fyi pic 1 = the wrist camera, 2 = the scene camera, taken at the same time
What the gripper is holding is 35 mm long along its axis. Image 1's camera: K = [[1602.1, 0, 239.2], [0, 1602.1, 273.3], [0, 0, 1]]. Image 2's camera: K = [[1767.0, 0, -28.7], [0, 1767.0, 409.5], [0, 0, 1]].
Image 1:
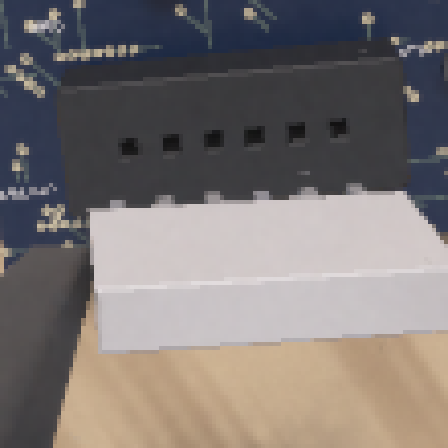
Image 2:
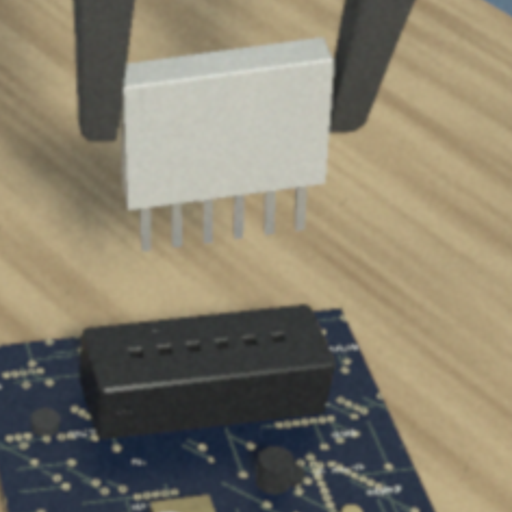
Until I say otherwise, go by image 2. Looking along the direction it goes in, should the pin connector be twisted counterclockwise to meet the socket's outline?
Yes.
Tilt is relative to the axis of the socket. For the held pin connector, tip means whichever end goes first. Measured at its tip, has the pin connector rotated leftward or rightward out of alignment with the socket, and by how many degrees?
Rightward, 5°
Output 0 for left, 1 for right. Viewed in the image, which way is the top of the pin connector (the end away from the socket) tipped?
0
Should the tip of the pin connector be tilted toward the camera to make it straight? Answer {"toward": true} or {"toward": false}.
{"toward": true}
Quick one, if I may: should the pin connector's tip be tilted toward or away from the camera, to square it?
Toward
